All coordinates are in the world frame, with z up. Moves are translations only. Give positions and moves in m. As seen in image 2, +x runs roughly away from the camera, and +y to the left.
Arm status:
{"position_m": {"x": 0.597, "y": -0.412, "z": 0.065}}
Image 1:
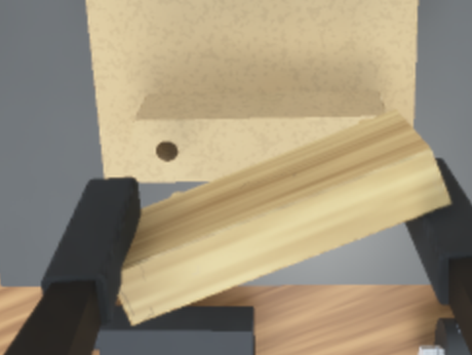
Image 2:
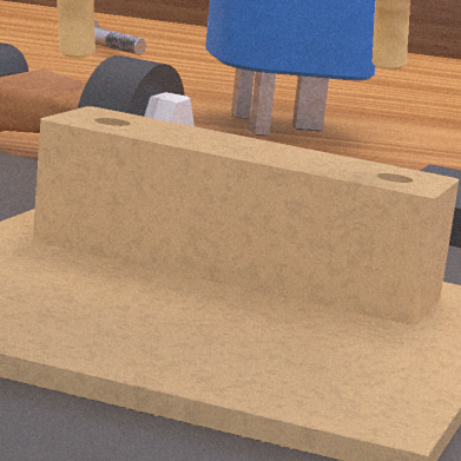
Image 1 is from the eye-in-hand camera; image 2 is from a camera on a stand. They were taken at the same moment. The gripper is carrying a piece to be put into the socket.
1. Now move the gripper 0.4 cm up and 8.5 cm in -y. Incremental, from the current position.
{"x": 0.000, "y": -0.085, "z": 0.004}
